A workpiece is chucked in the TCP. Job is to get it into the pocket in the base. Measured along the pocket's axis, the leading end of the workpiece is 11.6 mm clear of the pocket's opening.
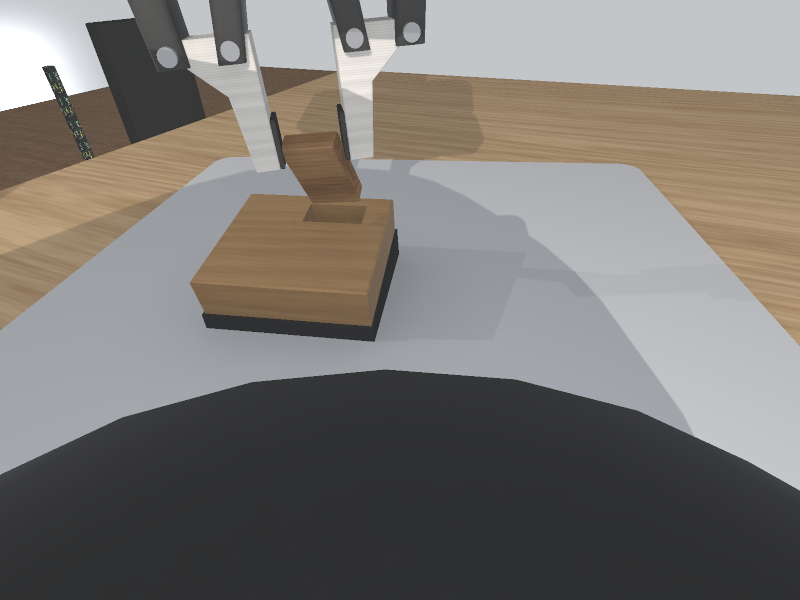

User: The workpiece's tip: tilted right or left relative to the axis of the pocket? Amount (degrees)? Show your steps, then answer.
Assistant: Tip at (337, 195)
20 mm back along its center line: (315, 154)
If it were straight, that would be at (328, 140)
The difference has a component of 15.9 px left
At about 3.25 px/mm, that's 15.9 / 3.25 = 4.9 mm
Its tail end leans asin(4.9 / 20) = 14° that way, so its tip points right
So: right, 14 degrees

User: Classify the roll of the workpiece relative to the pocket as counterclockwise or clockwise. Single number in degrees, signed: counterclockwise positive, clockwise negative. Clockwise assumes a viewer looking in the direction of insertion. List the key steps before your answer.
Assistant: Across its tip, its midline runs from (316, 196) to (359, 194)
Matched to the pocket, that would run from (316, 197) to (359, 194)
So it's rolled about 2° clockwise
So: -2

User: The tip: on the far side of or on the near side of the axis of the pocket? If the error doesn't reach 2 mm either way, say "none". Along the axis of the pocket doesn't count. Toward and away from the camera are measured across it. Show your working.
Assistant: Tip at (337, 195), pocket at (335, 213)
Gap along the axis ≈ 11.6 mm
Pushed straight in, it lands at (342, 223)
Its miss has a component of 10.7 px to the near side
Scale that way ≈ 1.53 px/mm
Offset = 10.7 / 1.53 = 7.0 mm
So: near side

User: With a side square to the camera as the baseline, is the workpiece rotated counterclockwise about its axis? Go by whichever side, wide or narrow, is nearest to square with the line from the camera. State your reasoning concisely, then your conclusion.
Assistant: Across its tip, its midline runs from (316, 196) to (359, 194)
Square to the camera, that would run from (317, 206) to (358, 184)
So it's rolled about 33° clockwise
So: no

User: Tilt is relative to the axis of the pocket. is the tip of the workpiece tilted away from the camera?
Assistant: yes

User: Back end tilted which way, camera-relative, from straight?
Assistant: Toward the camera.

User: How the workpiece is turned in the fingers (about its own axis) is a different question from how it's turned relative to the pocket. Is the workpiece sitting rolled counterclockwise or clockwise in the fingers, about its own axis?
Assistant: clockwise
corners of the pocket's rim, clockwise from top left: (311, 203), (367, 206), (361, 224), (302, 221)
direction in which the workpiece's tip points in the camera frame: [0.22, 0.42, 0.88]
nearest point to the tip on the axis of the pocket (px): (330, 186)
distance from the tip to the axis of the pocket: 7.2 mm
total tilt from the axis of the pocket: 22 degrees
